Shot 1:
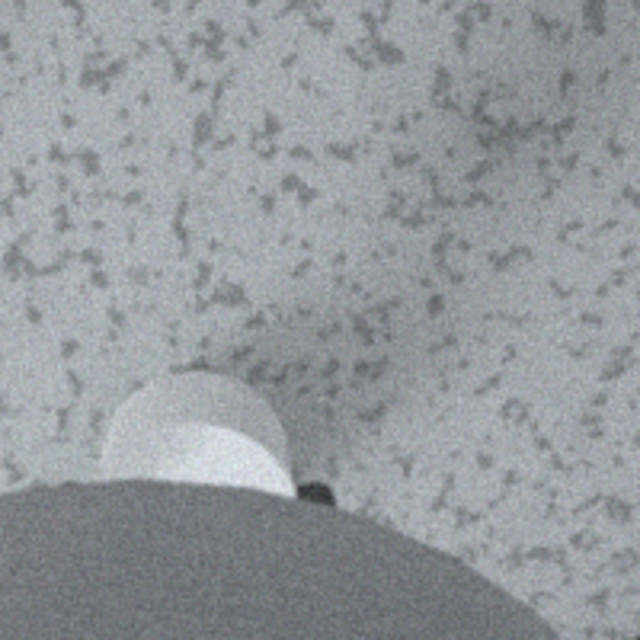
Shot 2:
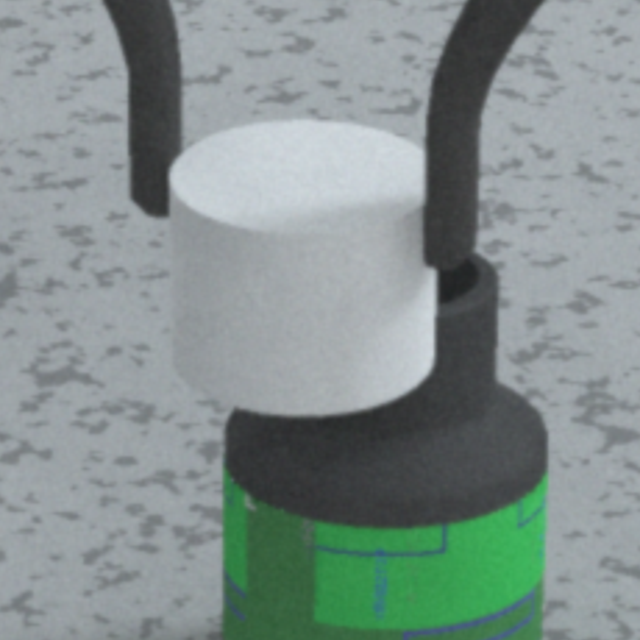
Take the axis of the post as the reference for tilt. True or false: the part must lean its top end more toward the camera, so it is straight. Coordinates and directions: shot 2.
False
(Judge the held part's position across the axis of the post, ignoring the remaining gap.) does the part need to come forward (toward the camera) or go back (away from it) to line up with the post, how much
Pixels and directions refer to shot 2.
back, 26 mm
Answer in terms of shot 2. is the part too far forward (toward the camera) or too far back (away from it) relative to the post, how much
too far forward, 26 mm
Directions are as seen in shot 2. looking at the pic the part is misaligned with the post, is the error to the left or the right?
to the left
